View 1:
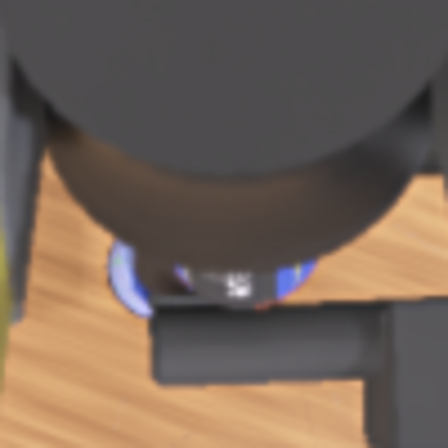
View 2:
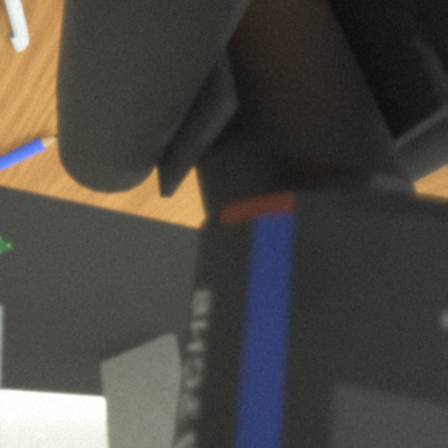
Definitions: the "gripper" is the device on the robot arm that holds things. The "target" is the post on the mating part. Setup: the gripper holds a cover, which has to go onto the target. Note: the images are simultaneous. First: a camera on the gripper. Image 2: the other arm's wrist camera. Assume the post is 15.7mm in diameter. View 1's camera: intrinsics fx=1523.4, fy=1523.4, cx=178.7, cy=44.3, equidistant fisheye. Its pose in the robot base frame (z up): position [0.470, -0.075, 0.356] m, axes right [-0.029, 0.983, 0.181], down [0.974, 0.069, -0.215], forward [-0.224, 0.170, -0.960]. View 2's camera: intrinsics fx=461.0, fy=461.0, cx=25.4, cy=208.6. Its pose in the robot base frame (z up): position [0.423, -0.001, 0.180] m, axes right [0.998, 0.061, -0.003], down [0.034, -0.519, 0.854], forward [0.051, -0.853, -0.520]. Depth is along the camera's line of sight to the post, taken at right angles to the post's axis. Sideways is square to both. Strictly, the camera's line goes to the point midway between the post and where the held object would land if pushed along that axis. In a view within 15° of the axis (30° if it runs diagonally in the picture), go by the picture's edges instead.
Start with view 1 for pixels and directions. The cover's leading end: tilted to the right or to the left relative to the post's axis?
right
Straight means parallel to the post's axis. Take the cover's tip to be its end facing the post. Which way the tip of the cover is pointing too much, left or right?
It points too much to the right.
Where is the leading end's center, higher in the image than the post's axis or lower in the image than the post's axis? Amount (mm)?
0.4 mm lower
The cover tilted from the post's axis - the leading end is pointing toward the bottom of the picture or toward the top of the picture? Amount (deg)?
13° down
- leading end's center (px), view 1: (244, 234)
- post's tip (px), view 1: (220, 233)
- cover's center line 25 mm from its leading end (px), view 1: (241, 165)
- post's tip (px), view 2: (304, 221)
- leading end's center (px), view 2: (339, 240)
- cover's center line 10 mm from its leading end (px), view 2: (335, 372)
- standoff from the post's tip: 3.0 mm
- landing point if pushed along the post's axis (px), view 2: (327, 207)
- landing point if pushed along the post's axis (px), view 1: (241, 235)
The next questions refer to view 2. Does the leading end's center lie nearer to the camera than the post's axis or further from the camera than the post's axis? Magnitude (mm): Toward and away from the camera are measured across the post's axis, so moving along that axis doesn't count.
1.9 mm nearer
